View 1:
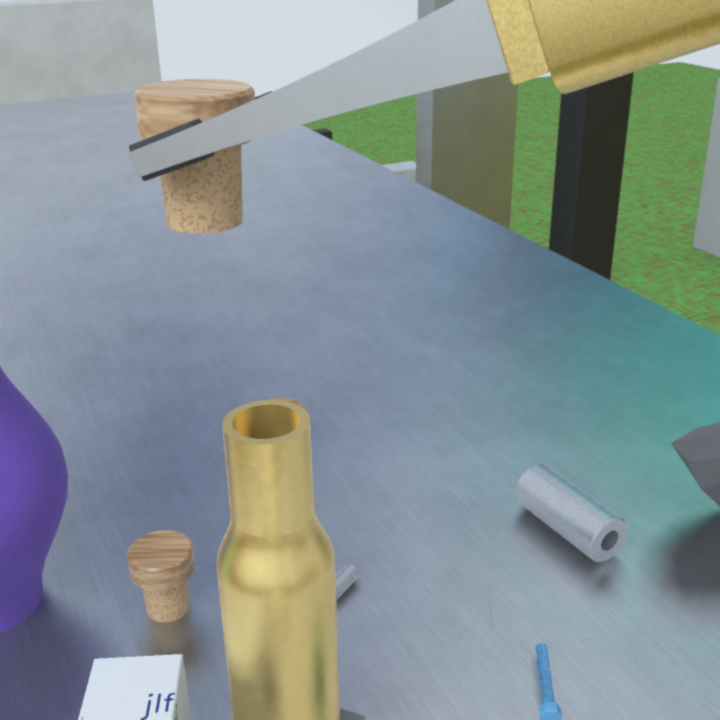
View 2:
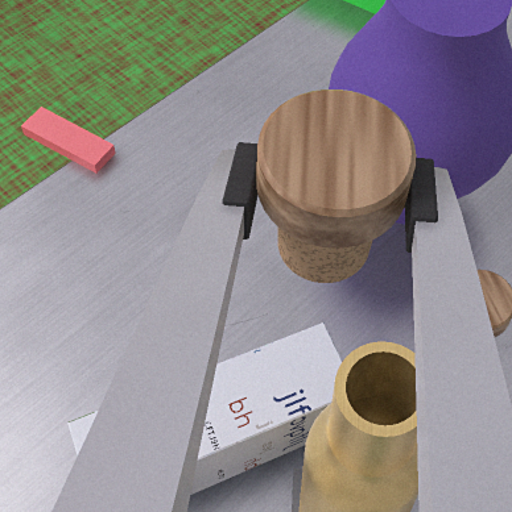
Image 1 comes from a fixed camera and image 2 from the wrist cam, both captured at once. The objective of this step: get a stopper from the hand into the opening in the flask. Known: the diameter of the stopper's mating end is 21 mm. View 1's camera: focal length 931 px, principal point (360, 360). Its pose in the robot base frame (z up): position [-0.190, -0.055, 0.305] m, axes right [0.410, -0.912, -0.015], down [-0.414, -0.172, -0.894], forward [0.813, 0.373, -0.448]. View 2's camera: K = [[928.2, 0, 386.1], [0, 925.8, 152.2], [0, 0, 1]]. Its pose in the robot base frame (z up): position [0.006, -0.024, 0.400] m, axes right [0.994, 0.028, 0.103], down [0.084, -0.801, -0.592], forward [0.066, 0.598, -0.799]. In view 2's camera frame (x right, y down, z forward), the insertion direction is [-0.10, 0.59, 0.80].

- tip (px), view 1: (204, 222)
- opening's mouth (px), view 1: (266, 421)
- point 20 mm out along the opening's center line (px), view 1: (262, 364)
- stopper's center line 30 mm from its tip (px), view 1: (196, 105)
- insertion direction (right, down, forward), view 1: [0.01, 0.89, 0.45]
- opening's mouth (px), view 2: (384, 387)
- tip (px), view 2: (324, 242)
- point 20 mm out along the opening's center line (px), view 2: (392, 357)
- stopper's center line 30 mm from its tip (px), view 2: (335, 161)
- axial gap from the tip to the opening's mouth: 71.0 mm
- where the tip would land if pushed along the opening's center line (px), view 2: (311, 374)
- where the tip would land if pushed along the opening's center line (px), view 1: (226, 451)
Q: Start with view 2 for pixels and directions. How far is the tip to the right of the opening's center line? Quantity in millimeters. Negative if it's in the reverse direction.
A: -20.3
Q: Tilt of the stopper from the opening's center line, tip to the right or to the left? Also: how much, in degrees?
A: left, 1.4°
